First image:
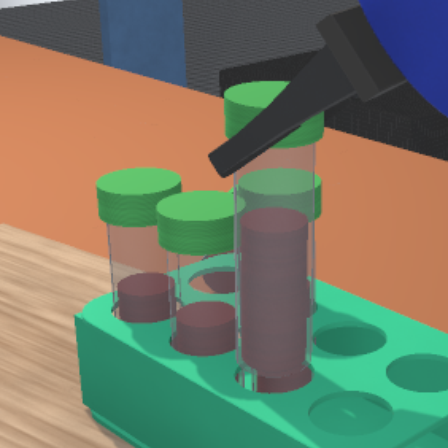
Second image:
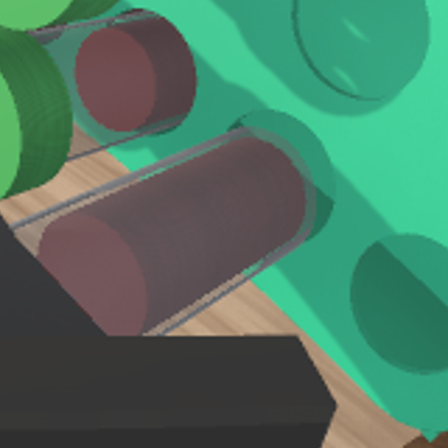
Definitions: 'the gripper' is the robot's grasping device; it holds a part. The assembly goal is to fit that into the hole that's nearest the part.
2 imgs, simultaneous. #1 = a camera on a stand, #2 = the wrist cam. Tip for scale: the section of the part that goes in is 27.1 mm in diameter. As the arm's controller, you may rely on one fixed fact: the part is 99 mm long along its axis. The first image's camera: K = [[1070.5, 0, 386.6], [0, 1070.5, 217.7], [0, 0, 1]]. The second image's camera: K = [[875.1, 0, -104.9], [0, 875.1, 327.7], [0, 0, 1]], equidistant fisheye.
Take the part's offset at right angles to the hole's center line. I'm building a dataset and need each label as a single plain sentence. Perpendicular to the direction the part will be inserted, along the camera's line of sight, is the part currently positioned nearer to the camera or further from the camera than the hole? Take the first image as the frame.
It is positioned nearer to the camera.
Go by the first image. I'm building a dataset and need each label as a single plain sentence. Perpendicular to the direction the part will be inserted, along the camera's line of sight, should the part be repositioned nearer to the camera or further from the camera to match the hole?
It should be repositioned further from the camera.
